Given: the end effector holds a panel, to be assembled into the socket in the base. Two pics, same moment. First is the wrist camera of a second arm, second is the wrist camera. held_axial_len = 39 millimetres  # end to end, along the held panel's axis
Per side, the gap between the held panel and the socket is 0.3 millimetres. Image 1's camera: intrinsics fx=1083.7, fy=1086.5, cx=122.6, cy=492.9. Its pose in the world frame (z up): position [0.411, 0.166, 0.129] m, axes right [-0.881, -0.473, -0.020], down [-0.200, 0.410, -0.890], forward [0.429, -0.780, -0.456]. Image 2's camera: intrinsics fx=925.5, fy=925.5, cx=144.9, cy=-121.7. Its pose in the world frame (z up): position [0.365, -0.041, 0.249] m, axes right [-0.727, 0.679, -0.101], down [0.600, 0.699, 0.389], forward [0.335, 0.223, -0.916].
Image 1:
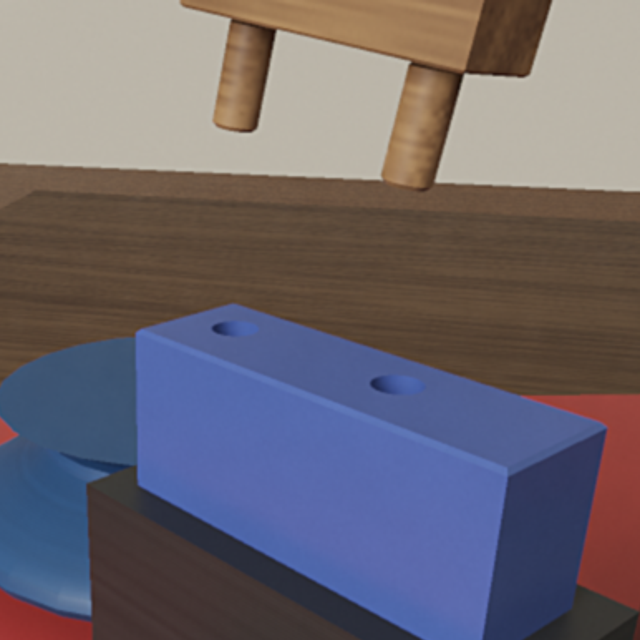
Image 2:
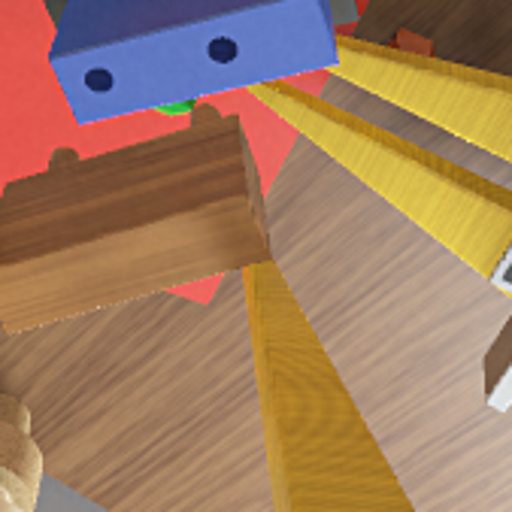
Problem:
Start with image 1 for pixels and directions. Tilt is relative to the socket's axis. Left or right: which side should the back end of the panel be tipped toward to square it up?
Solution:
Left
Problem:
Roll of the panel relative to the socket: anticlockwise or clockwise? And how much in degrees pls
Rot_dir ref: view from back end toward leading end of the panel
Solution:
Anticlockwise, 1°
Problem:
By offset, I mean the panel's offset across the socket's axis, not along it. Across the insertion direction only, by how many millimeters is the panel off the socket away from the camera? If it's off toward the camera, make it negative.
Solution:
+2.6 mm
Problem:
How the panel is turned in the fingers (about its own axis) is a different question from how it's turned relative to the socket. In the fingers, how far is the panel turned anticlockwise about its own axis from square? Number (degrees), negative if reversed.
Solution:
+23
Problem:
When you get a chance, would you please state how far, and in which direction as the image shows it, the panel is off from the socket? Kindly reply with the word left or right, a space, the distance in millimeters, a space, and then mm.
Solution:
left 1.1 mm
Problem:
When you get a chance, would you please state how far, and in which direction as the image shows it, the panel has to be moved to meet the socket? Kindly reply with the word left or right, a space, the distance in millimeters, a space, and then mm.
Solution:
right 1.1 mm
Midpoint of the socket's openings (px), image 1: [310, 354]
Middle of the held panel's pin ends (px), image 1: [314, 155]
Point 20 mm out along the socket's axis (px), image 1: [320, 201]
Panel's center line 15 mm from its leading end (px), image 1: [342, 25]
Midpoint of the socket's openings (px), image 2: [160, 65]
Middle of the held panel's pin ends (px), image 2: [134, 137]
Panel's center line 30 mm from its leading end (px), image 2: [126, 232]
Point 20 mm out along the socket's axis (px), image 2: [151, 123]
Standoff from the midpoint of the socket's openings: 25.0 mm
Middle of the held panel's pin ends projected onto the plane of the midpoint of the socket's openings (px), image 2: [147, 63]
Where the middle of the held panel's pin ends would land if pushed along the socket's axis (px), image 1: [302, 347]
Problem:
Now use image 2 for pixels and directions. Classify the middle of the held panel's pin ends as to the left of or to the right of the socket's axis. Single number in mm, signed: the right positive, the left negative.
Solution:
-2.8
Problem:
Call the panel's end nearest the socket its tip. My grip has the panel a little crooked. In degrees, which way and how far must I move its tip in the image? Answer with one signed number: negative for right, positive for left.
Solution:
-3°
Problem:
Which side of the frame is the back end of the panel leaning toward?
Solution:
Right
